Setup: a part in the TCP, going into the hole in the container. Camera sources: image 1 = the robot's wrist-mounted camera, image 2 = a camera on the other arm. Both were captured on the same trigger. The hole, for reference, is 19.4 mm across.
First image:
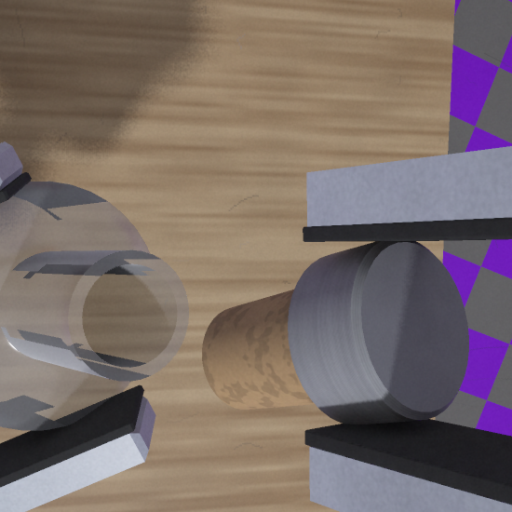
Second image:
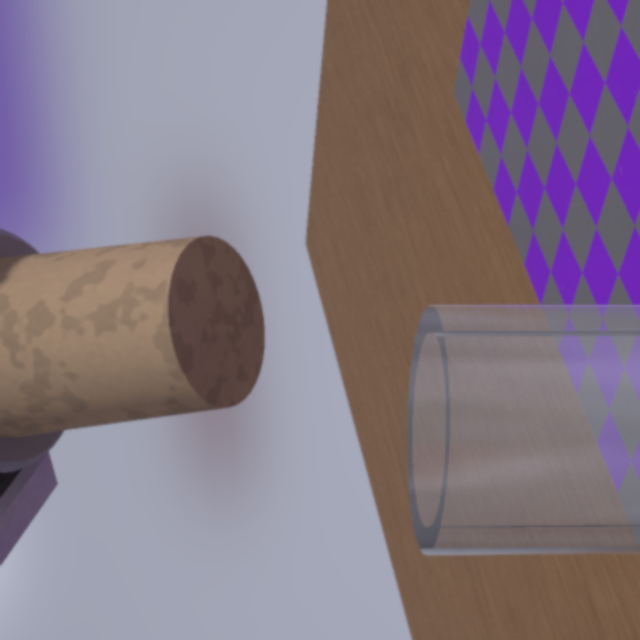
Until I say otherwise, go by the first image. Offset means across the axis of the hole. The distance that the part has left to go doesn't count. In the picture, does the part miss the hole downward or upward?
It misses downward in the picture.

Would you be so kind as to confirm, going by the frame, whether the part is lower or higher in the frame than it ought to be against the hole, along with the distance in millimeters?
Lower, 4 mm

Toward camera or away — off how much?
11 mm away from the camera.

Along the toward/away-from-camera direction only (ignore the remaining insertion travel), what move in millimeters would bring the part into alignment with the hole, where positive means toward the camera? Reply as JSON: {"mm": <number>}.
{"mm": 11}

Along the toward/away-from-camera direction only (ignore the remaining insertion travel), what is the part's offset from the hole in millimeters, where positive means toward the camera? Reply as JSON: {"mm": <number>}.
{"mm": -11}

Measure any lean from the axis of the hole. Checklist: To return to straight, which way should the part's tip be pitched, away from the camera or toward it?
The tip should be pitched 5° away from the camera.

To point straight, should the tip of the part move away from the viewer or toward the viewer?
away

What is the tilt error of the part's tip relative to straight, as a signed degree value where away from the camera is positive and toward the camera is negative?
-5°

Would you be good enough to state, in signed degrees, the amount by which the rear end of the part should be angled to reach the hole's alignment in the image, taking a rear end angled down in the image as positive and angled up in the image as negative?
+13°
